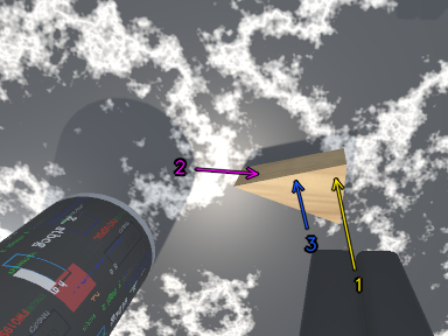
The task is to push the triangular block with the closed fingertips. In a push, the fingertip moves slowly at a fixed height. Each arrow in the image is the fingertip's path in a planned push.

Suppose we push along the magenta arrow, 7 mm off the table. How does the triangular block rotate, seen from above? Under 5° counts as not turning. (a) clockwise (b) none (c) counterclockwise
b
